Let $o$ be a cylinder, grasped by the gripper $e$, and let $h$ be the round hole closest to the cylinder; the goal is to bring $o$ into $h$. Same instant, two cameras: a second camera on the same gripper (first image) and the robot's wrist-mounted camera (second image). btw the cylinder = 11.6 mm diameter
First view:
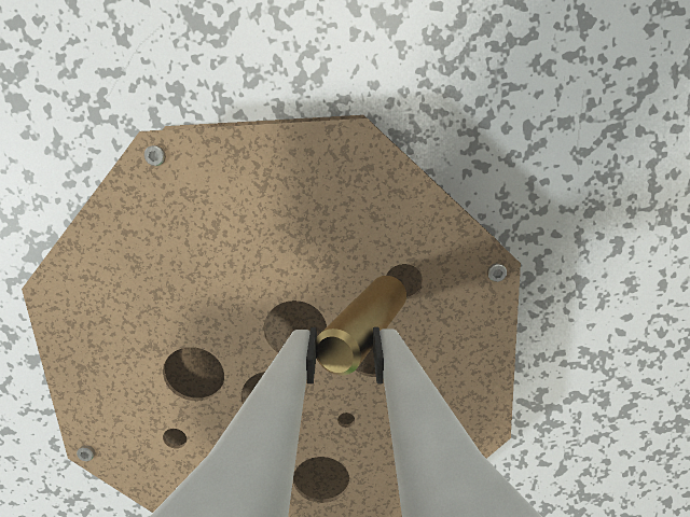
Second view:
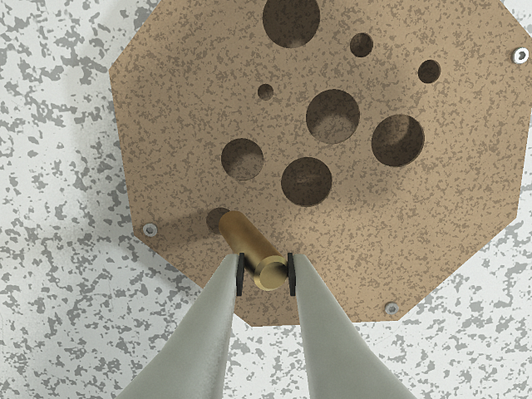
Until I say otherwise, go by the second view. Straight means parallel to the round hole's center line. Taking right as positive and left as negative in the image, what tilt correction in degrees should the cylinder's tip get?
21°
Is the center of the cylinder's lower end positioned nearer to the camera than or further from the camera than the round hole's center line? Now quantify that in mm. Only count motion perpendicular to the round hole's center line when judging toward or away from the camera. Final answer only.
Nearer, 3 mm
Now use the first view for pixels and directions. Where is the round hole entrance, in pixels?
(403, 282)
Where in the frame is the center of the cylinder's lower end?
(389, 292)
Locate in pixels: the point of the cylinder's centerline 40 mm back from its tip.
(341, 347)
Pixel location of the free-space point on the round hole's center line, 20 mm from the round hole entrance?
(411, 308)
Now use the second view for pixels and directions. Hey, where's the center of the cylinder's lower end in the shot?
(231, 223)
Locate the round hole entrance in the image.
(220, 221)
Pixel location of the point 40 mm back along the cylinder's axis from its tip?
(268, 269)
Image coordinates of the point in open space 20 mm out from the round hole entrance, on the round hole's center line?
(214, 240)
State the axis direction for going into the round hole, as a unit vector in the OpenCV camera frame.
[0.00, -0.28, 0.96]
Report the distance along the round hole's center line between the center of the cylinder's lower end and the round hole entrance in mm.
6 mm
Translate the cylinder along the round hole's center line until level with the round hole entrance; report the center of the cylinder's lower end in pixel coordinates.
(233, 218)
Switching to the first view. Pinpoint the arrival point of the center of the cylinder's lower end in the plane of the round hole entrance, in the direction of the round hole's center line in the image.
(387, 285)
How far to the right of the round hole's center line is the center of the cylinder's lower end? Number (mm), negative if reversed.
-5
